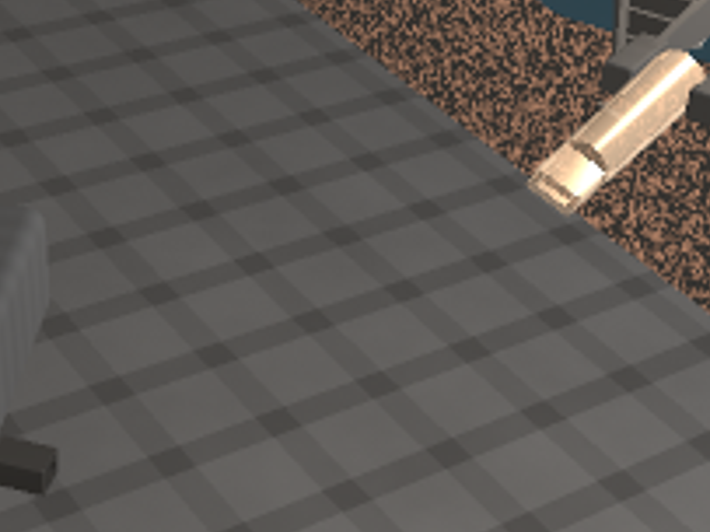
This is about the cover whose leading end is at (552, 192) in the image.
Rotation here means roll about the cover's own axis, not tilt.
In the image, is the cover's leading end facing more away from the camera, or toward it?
Toward

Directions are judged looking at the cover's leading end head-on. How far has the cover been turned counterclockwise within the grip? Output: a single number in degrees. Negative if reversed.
-19

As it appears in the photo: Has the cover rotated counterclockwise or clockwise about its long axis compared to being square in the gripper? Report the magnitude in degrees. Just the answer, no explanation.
Clockwise, 19 deg
